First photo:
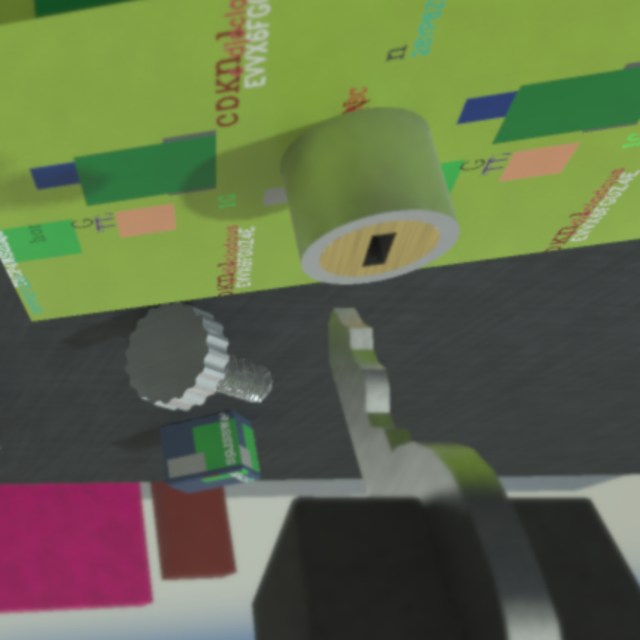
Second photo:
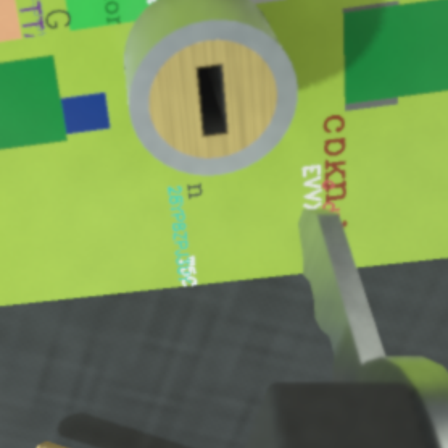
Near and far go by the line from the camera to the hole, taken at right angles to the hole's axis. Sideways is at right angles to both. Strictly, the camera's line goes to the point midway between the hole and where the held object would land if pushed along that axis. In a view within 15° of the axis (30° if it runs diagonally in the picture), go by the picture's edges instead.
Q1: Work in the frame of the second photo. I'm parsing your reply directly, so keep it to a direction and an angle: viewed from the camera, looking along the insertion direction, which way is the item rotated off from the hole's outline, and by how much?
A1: clockwise 11°
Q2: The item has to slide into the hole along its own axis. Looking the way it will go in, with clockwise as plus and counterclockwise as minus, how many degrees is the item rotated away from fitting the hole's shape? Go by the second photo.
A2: +11°
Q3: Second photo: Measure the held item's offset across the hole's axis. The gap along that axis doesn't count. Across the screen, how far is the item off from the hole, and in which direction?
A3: 5 mm to the right
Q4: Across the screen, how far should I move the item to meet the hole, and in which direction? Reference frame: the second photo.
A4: 5 mm to the left
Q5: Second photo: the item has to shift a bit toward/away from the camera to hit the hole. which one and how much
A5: toward, 11 mm
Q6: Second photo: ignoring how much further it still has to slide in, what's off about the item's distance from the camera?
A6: it's too far
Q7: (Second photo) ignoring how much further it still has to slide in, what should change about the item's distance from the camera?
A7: make it closer
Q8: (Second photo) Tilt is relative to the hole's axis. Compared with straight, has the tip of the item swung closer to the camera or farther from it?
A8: closer
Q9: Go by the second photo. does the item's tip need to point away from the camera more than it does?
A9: yes
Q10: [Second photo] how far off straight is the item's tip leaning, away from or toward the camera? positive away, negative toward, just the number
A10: -19°
